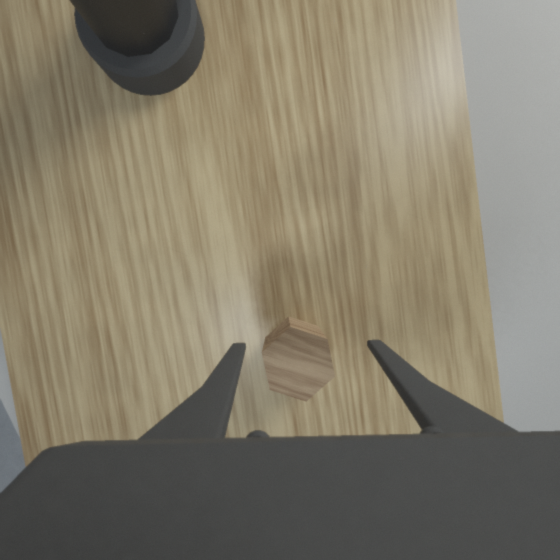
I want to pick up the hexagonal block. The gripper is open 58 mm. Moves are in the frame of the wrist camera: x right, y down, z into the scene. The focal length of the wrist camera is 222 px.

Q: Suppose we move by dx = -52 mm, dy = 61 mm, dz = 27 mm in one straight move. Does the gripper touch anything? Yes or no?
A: No

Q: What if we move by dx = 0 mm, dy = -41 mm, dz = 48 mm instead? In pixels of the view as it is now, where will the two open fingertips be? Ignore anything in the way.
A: (256, 266) and (340, 264)

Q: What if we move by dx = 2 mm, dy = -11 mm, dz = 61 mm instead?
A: (260, 306) and (337, 305)
